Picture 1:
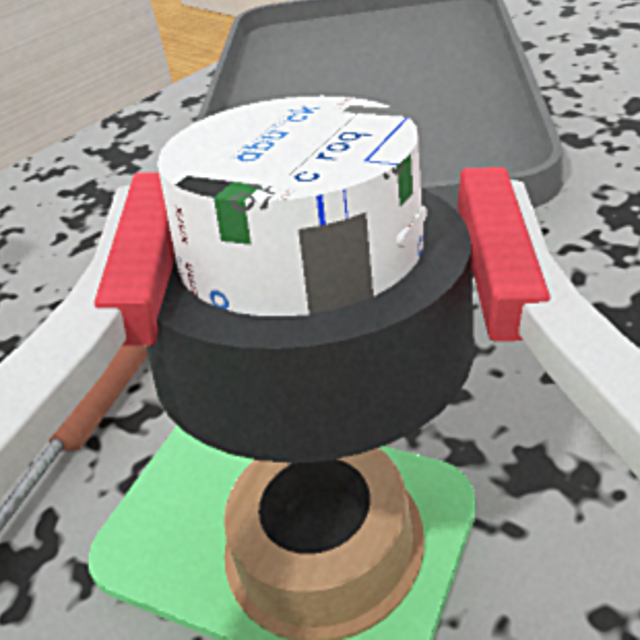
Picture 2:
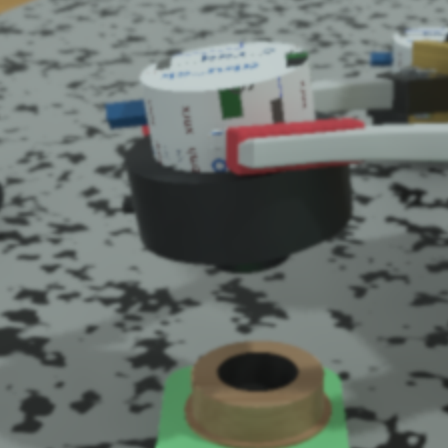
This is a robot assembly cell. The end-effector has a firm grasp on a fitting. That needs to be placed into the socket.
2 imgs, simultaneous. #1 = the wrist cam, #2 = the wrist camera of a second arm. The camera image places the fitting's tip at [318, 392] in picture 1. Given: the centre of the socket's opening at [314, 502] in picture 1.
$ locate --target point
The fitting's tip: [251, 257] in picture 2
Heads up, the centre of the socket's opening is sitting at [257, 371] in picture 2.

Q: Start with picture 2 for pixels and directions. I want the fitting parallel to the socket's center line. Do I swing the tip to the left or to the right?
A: left
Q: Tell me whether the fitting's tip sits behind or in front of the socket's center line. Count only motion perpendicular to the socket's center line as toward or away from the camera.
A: behind
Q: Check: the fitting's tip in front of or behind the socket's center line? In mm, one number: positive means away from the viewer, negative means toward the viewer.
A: +5.2
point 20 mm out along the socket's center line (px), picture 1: [294, 421]
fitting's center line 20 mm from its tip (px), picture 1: [305, 284]
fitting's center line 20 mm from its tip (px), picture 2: [239, 172]
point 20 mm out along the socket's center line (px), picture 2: [256, 294]
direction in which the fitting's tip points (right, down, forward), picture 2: [0.11, 0.82, 0.57]
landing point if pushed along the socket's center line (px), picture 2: [253, 360]
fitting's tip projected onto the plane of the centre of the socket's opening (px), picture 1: [343, 506]
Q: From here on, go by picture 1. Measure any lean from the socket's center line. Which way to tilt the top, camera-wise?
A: Toward the camera.
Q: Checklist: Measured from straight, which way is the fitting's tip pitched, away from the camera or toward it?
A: The tip is pitched 5° toward the camera.
